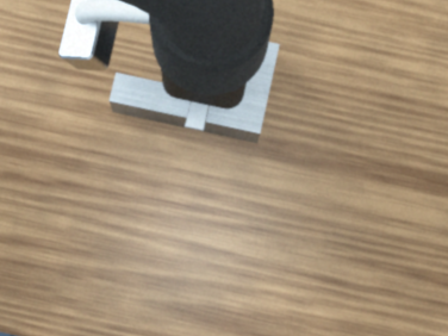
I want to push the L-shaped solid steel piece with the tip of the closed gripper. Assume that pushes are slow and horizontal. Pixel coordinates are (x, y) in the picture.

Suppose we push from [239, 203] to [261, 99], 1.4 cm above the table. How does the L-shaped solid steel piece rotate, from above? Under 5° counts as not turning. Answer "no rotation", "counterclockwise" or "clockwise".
counterclockwise
